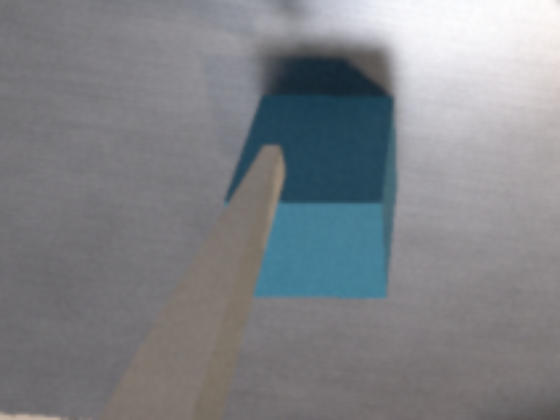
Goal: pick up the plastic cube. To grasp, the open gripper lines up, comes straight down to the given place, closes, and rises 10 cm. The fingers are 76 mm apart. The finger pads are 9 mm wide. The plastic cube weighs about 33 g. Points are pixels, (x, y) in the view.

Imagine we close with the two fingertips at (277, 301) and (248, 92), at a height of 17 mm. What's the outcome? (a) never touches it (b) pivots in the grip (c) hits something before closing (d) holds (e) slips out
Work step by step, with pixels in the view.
Way in: clear.
The fingers overlap it by 16 mm from their tips.
Width at the pads: 33 mm
Once gripped, the pads press on it head-on.
Weight: about 33 g
Center of mass: (322, 193), 15 mm horizontally from the middle of where it's gripped
The pads can hold that.
Answer: d
